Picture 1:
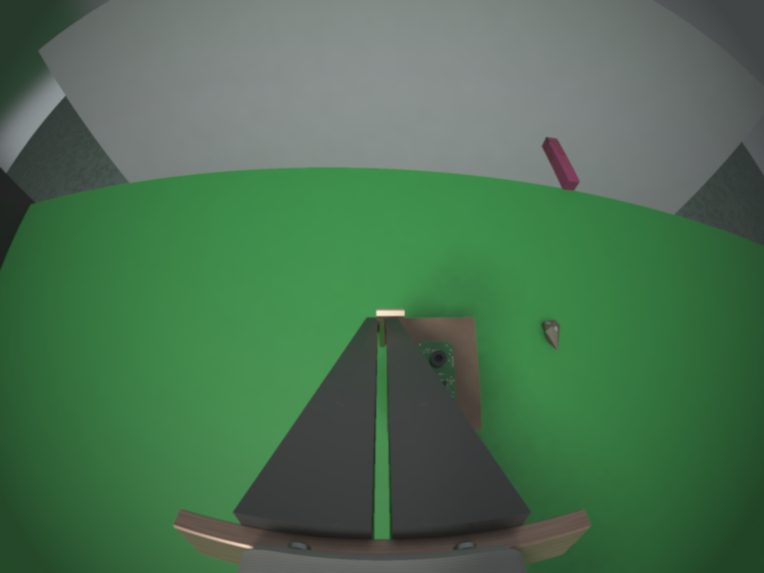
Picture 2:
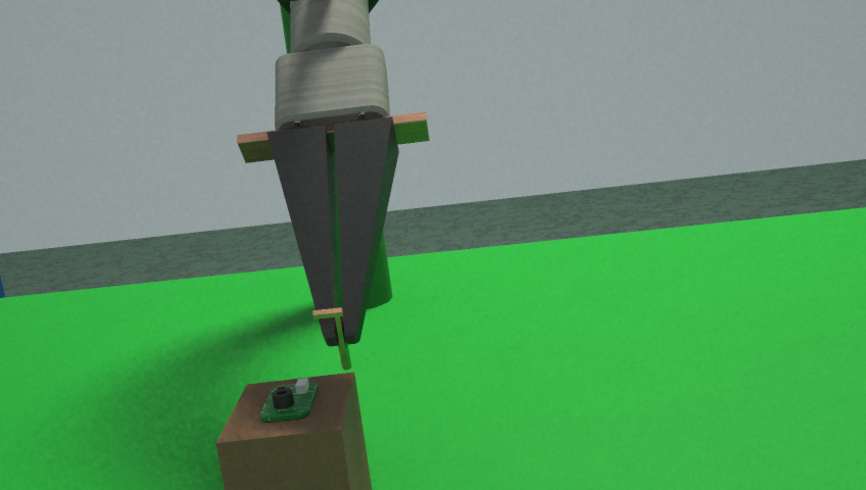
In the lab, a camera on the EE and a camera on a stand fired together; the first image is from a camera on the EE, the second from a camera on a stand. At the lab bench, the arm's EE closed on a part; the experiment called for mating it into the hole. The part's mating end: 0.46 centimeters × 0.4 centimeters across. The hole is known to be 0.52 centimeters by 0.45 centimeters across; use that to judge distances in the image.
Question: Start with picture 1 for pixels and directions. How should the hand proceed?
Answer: Tilt the part's upper end 15.1 deg down in the image, pivoting on its bottom. Shift the part 34.0 mm right and 6.2 mm down in the image. Then slide it straight in.
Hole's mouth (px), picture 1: x=438, y=358
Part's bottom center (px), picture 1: x=382, y=344
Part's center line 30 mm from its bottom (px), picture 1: x=381, y=314
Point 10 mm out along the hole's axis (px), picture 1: x=441, y=354
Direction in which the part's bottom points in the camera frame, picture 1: [0.01, 0.63, 0.77]
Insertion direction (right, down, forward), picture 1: [0.00, 0.41, 0.91]
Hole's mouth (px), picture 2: x=281, y=392
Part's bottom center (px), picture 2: x=347, y=368
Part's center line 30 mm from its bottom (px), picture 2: x=337, y=314
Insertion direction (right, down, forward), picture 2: [0.12, 0.97, 0.22]
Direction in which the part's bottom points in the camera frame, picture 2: [0.10, 0.88, 0.47]
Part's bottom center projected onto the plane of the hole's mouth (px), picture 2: x=350, y=389
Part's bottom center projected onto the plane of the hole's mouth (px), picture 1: x=382, y=348
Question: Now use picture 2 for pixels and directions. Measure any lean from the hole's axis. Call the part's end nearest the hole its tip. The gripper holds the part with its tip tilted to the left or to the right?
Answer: The tip is tilted to the right.
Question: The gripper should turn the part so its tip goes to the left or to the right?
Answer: So the tip goes to the left.
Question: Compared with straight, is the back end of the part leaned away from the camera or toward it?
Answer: Toward the camera
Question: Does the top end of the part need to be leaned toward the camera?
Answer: No
